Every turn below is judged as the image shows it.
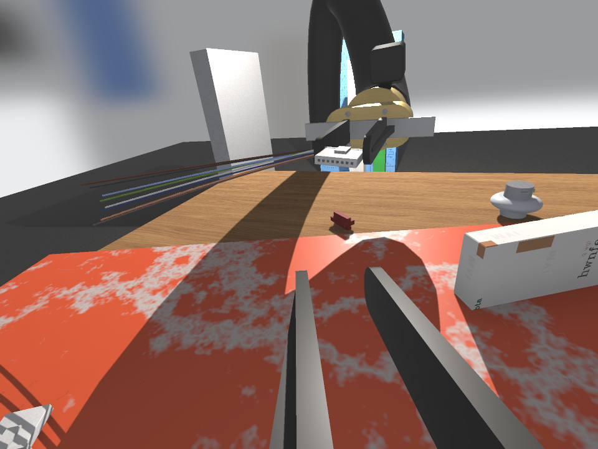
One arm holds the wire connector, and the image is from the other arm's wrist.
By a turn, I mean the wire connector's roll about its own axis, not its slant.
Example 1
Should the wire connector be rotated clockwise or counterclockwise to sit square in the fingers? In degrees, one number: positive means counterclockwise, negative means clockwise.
+6
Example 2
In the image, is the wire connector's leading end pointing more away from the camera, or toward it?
Toward
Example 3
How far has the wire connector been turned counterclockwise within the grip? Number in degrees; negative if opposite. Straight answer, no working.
-6
